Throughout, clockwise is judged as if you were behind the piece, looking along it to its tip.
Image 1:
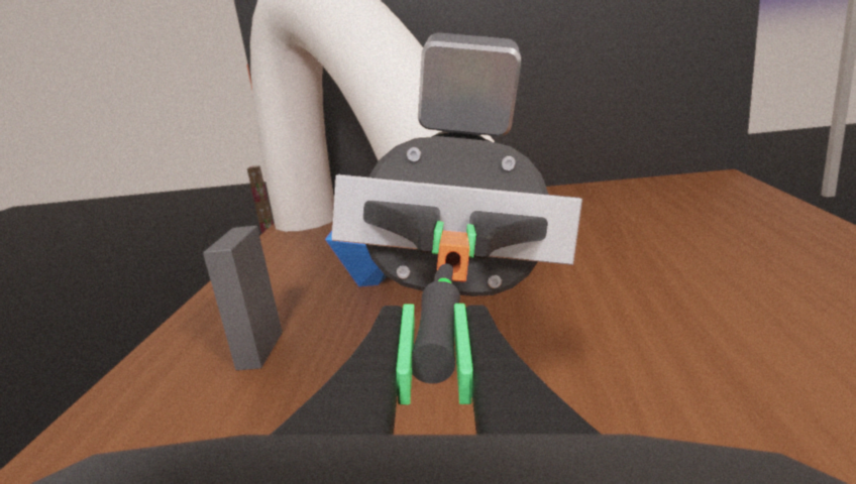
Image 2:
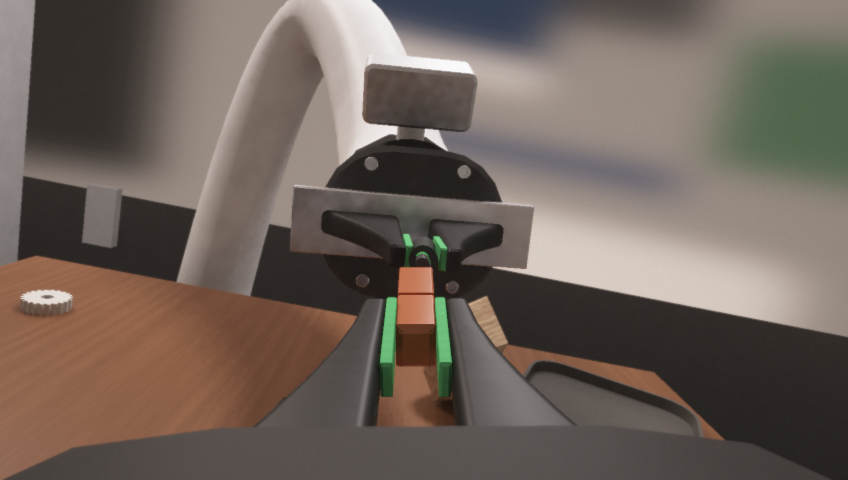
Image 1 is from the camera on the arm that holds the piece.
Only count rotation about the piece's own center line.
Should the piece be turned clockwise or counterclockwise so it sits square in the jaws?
counterclockwise
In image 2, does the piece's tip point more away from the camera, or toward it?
toward
